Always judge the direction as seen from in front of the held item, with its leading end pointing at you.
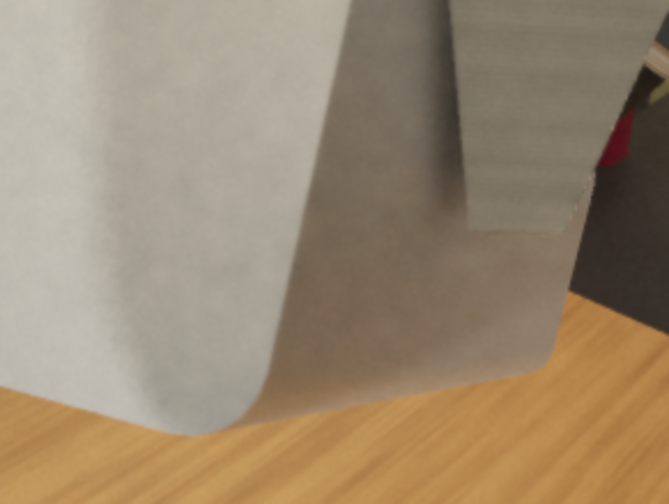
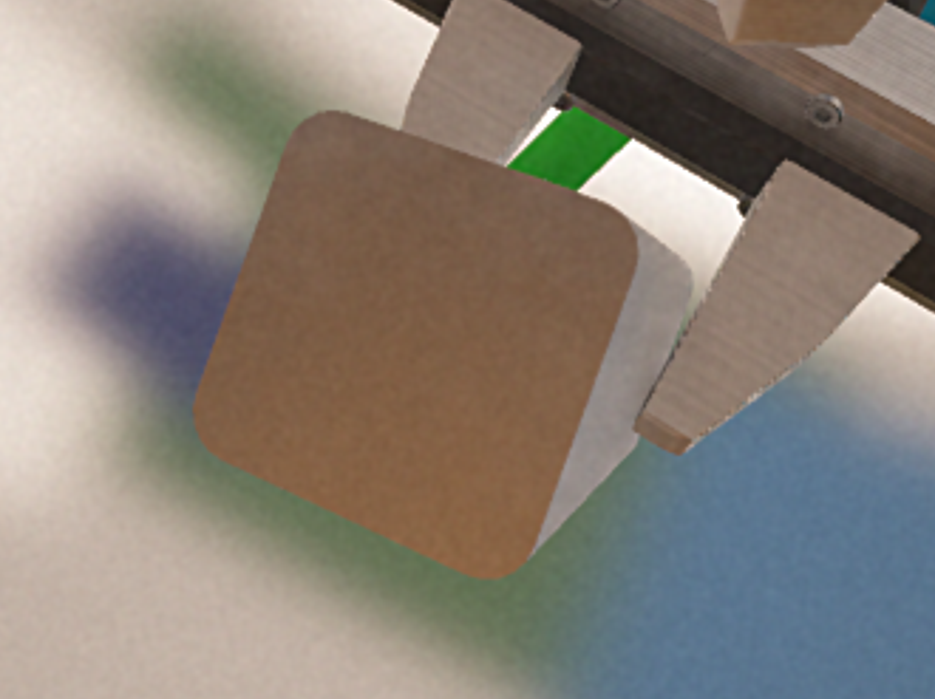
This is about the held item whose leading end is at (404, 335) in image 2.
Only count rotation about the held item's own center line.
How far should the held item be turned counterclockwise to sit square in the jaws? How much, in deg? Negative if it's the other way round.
-11
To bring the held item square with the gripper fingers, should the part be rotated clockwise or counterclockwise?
clockwise
